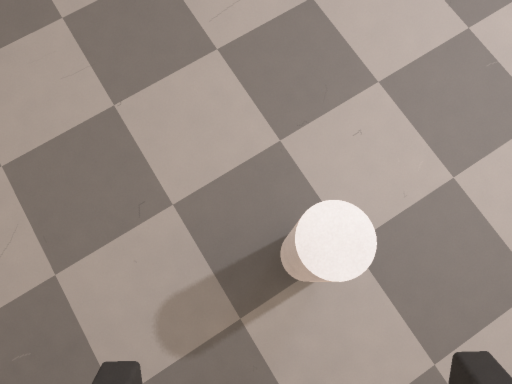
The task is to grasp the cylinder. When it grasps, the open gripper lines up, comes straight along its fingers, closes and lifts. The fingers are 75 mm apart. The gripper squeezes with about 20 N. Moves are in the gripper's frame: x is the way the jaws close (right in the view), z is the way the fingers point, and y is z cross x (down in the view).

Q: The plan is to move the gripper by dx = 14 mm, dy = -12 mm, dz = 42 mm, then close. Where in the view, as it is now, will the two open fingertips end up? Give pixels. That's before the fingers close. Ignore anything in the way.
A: (213, 262) and (429, 256)

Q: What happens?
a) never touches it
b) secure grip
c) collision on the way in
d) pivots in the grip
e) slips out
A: b
